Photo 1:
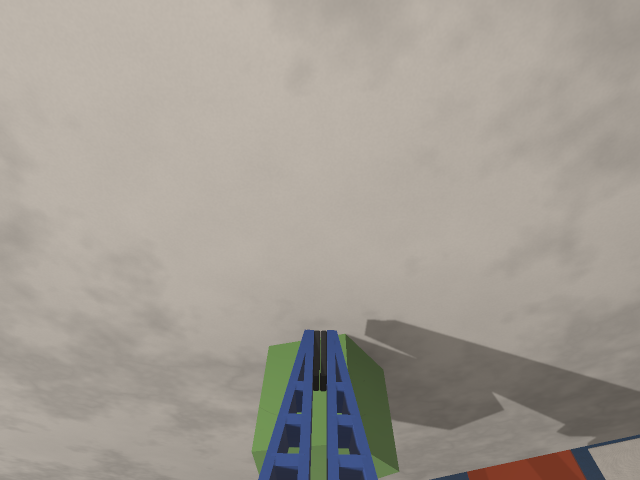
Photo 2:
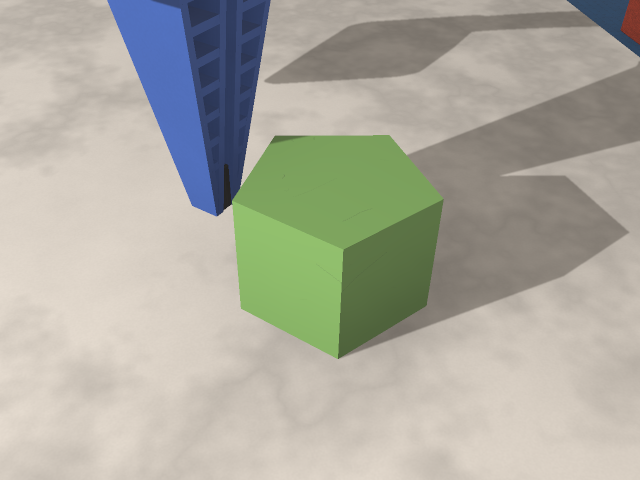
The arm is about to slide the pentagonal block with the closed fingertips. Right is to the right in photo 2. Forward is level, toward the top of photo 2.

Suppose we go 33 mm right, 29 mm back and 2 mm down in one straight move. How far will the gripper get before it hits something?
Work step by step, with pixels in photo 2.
Path of the gripper's tip: (215, 202) to (305, 263)
Height above the table: 16 mm to 13 mm
After 12 mm, a finger hits the pentagonal block at (273, 139).
Answer: About 12 mm
